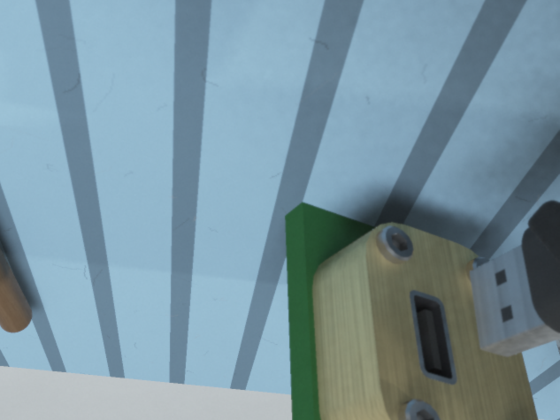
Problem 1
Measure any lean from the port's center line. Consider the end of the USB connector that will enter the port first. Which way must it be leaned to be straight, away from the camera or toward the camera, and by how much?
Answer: Toward the camera, 6.3°

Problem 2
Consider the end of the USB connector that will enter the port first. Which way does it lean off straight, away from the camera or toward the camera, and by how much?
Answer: Away from the camera, 6.3°

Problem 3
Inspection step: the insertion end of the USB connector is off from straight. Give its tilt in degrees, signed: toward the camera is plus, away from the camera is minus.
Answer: -6.3°

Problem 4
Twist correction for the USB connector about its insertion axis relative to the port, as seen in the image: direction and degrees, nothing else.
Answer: counterclockwise 1.7°
